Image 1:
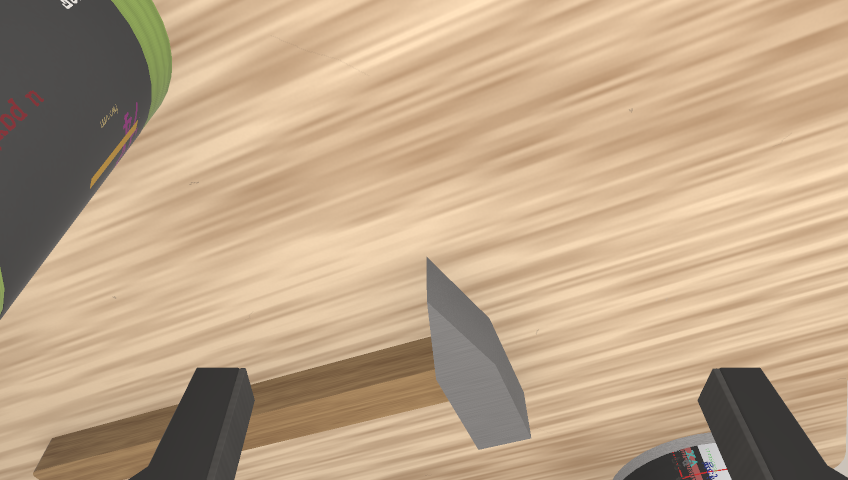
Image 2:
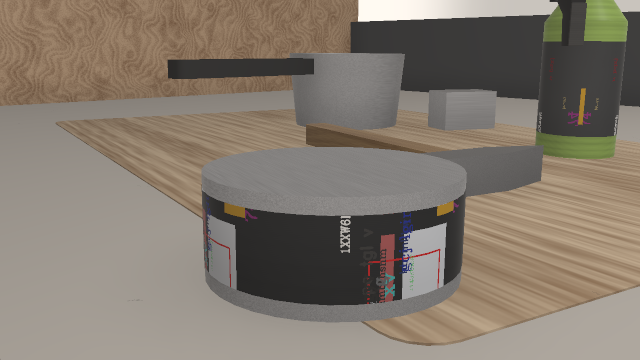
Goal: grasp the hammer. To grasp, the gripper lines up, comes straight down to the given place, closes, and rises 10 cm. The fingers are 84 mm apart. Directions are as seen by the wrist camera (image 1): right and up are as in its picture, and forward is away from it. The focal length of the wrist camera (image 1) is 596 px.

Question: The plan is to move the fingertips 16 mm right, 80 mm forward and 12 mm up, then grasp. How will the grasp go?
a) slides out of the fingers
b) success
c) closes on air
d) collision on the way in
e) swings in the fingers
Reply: b

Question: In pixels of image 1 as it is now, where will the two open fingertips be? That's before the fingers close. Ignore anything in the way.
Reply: (373, 285) and (636, 286)

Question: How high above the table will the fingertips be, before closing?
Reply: 5 mm
